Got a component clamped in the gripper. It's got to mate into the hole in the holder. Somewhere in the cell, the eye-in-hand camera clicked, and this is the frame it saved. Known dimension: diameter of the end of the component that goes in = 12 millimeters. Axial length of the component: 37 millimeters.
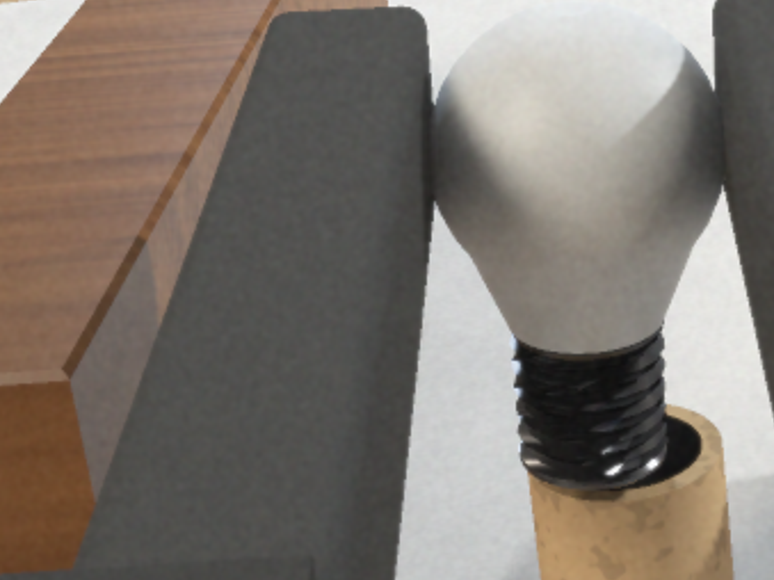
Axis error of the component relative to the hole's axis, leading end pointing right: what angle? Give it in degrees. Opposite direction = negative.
-3

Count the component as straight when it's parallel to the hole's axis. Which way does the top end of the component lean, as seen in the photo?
Right

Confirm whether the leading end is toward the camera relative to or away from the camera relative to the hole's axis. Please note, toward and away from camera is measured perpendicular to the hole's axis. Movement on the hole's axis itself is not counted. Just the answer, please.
toward

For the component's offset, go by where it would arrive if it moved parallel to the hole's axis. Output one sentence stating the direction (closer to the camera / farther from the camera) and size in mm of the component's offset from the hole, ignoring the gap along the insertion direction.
The component is 3 mm closer to the camera.

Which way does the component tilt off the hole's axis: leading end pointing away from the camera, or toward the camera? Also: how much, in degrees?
0 degrees
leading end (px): [593, 455]
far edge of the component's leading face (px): [590, 419]
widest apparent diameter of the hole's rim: 156 px
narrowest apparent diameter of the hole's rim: 78 px
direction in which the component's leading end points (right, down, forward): [0.04, 0.93, 0.37]
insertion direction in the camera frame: [0.08, 0.93, 0.37]
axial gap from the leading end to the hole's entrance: 2 mm
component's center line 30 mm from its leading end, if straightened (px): [554, 97]
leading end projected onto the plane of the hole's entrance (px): [595, 474]
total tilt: 3 degrees
